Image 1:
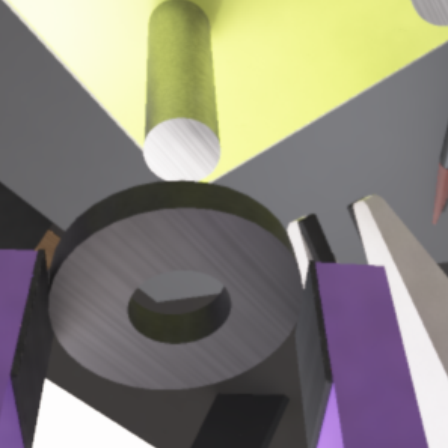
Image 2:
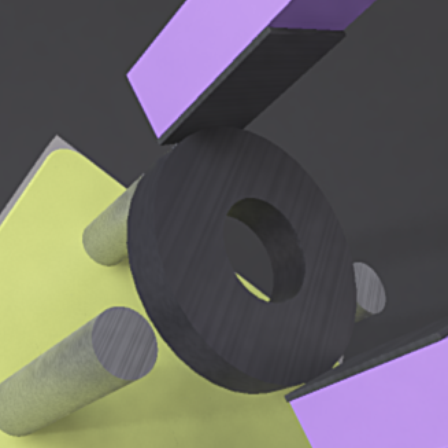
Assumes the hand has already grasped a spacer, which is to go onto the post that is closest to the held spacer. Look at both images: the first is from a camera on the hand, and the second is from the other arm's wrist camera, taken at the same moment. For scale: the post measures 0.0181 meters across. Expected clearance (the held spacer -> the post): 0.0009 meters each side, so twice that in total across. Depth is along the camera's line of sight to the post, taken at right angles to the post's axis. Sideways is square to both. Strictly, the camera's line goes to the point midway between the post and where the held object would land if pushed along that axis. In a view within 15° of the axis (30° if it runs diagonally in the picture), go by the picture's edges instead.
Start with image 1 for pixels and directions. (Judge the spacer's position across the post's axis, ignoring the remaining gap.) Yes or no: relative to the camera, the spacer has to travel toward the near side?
Yes
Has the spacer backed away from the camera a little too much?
Yes
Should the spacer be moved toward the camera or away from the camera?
toward the camera
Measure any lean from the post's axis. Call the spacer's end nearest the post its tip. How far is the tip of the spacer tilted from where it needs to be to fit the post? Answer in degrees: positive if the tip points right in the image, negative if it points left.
-4°
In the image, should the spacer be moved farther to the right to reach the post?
Yes
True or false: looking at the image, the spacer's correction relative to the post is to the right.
True
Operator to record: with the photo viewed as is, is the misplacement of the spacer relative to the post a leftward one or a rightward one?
Leftward
